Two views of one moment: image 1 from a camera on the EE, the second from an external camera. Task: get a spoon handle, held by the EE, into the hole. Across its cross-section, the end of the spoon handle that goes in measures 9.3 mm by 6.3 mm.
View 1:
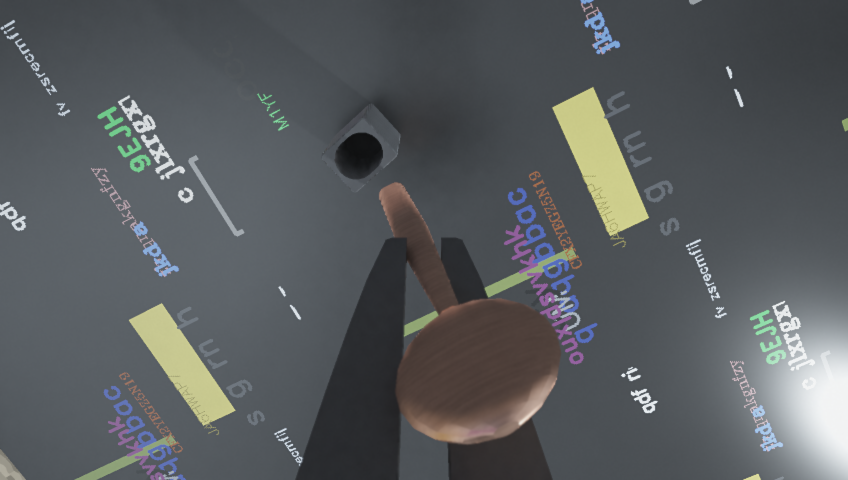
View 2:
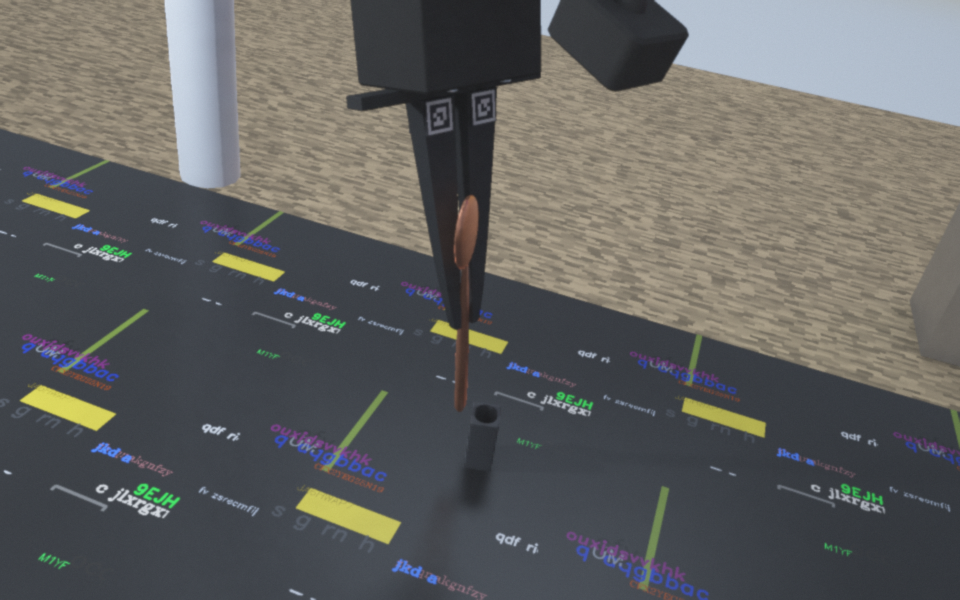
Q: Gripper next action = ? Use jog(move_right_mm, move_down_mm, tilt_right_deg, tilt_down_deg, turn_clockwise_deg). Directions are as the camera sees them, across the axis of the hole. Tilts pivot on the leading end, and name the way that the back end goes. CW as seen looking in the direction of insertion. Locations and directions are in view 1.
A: jog(-10.8, -11.9, -8, 2, -16)

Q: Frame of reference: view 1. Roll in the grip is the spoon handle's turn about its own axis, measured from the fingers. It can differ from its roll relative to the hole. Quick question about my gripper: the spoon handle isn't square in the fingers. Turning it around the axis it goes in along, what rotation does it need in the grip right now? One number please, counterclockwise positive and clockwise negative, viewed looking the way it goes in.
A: -26°

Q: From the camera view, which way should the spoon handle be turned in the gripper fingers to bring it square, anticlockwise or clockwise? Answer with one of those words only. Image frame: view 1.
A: clockwise

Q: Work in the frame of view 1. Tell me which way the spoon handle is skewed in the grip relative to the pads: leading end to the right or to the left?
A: left

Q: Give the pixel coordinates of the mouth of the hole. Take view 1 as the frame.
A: (358, 156)

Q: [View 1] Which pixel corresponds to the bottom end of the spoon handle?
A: (391, 191)

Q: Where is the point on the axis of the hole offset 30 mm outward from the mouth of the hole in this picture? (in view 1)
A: (349, 176)

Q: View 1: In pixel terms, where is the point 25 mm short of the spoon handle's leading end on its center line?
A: (399, 207)

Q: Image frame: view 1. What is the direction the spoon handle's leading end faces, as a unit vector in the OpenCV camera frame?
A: [-0.15, -0.28, 0.95]

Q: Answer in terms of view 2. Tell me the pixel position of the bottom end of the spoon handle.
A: (460, 408)

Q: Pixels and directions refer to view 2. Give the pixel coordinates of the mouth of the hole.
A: (486, 413)

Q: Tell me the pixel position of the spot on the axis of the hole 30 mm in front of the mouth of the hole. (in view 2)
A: (492, 375)

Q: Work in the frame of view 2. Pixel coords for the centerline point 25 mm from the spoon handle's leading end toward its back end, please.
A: (461, 380)

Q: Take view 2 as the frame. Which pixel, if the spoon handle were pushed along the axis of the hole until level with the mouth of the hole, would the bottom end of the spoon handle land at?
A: (460, 409)

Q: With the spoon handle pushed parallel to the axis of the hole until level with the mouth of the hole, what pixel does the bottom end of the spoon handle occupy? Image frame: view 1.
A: (391, 190)

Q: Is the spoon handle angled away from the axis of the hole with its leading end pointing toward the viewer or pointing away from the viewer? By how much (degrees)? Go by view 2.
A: 8° away
